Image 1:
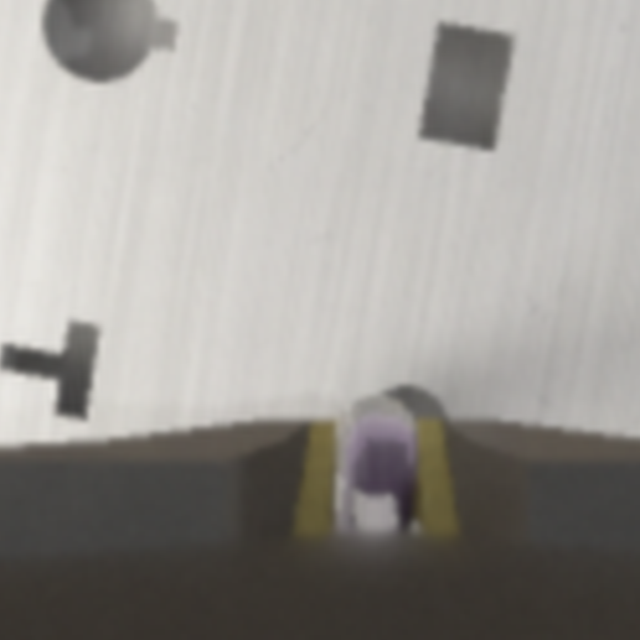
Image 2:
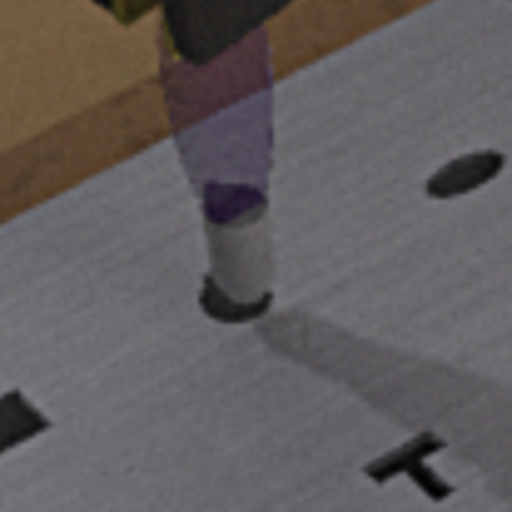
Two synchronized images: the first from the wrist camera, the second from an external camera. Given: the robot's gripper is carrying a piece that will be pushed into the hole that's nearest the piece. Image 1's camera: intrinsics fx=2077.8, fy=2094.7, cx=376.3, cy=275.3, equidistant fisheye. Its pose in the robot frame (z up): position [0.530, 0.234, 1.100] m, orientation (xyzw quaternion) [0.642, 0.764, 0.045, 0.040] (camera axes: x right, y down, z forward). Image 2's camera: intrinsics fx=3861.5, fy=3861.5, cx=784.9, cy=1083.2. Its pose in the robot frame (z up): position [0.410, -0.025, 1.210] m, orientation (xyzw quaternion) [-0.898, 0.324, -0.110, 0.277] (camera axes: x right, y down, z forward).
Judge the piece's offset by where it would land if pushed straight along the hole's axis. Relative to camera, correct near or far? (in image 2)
Far
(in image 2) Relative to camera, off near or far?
Near
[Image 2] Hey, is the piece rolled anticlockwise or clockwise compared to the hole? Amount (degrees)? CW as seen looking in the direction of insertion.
3° anticlockwise
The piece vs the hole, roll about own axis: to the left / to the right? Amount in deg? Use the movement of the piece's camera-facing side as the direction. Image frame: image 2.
3° right
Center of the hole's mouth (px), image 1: (406, 428)
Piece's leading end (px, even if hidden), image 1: (376, 427)
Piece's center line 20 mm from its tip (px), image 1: (376, 476)
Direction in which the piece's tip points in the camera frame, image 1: [0.00, -0.12, 0.99]
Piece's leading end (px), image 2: (246, 291)
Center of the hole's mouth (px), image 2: (235, 298)
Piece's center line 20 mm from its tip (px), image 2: (226, 146)
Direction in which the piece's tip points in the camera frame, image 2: [-0.02, 0.57, 0.82]
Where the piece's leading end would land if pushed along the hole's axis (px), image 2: (249, 312)
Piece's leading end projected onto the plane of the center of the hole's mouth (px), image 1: (376, 421)
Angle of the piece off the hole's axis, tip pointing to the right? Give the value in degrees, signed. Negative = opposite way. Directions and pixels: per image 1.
0
